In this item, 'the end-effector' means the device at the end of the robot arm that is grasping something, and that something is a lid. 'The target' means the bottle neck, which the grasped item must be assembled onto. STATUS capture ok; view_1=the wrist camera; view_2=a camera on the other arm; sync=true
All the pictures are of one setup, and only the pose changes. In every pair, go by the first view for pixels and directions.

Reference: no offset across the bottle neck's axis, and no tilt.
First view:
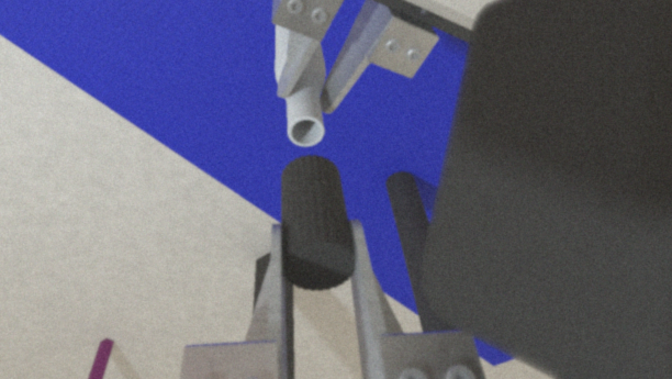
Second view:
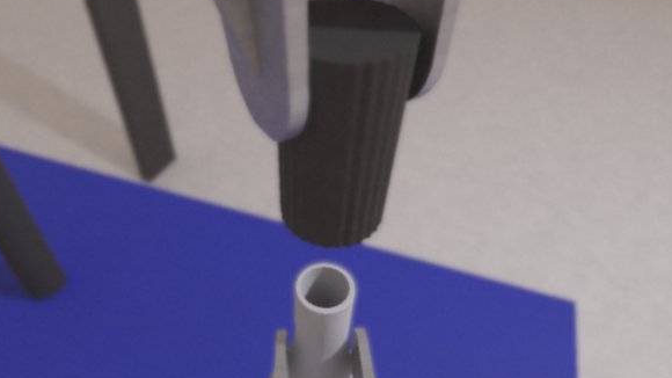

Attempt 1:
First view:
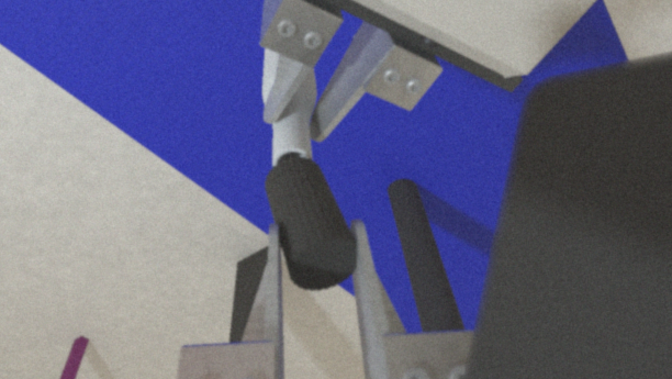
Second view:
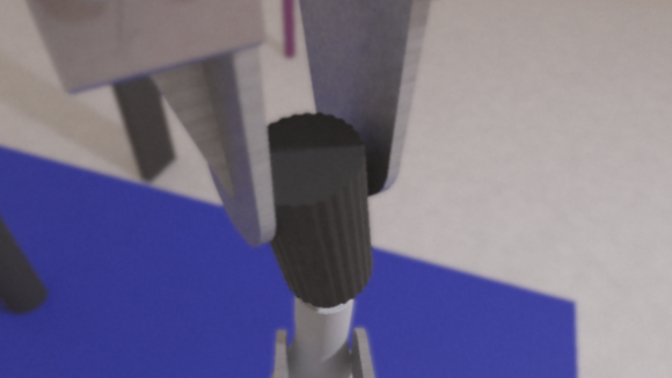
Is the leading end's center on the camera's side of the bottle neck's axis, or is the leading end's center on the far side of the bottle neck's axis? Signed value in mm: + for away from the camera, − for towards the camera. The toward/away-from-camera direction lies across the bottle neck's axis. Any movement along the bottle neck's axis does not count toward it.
-0.4

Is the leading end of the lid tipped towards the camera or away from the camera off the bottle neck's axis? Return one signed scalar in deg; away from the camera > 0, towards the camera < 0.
1.2

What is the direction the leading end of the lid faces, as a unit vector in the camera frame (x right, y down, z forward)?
[-0.24, -0.48, 0.84]

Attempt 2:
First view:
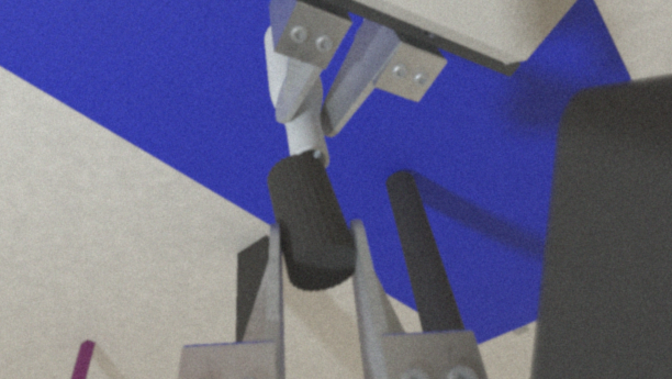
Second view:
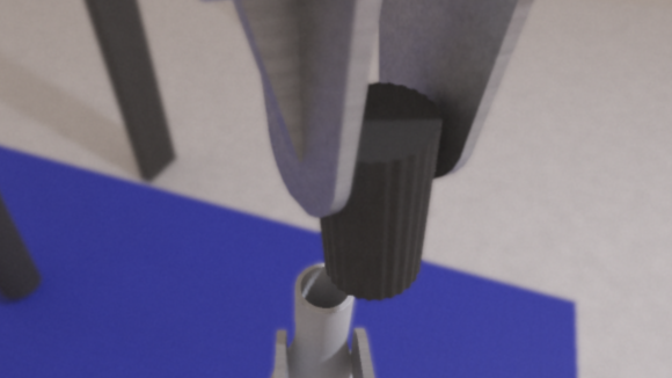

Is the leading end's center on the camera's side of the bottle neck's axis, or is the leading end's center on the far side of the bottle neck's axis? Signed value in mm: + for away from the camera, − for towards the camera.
-6.7

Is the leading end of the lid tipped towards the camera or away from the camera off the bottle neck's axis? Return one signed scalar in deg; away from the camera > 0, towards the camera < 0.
-3.2

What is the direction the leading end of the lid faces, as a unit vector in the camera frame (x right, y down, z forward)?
[-0.21, -0.56, 0.80]

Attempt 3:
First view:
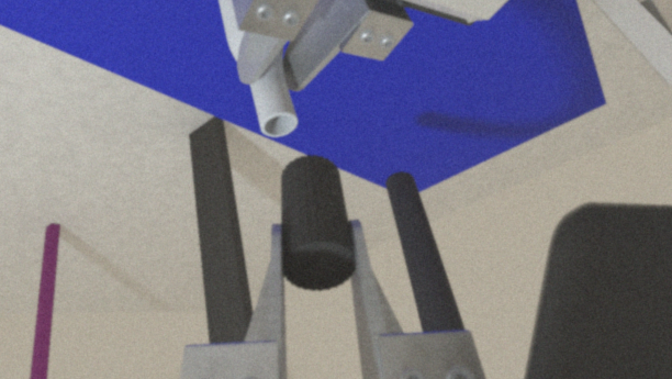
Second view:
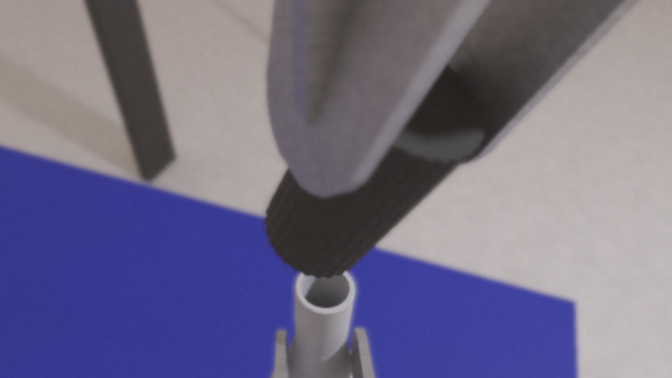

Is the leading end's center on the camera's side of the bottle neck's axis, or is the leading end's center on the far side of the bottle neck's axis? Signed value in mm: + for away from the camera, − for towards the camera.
-1.6

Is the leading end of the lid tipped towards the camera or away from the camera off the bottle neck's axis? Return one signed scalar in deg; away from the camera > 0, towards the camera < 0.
20.2

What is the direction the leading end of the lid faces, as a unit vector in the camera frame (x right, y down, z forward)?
[-0.04, -0.52, 0.86]

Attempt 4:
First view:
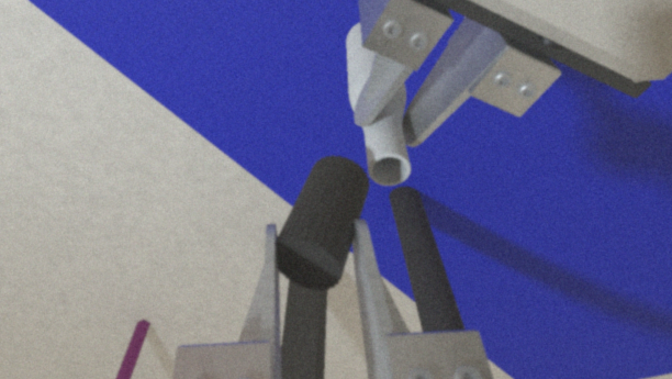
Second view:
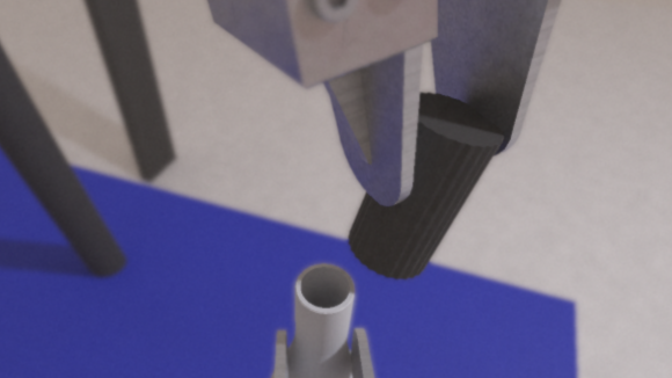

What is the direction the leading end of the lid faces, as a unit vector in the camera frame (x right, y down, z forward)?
[0.34, -0.50, 0.79]

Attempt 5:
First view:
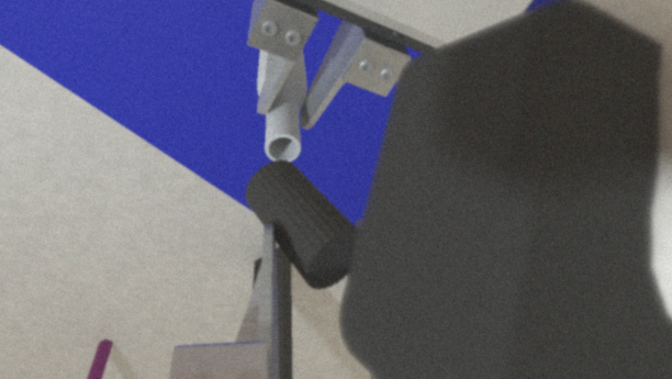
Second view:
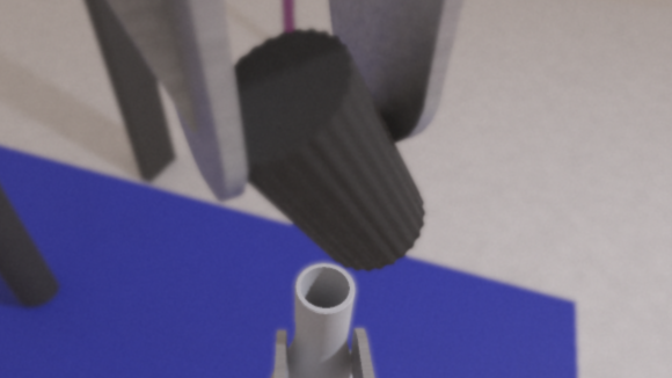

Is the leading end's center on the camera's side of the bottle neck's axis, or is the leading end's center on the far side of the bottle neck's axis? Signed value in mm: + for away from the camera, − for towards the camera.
-6.7

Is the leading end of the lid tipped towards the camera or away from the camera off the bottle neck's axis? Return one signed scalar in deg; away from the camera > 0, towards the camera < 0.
1.5

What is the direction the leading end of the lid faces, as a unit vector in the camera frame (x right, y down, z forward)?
[-0.53, -0.43, 0.73]
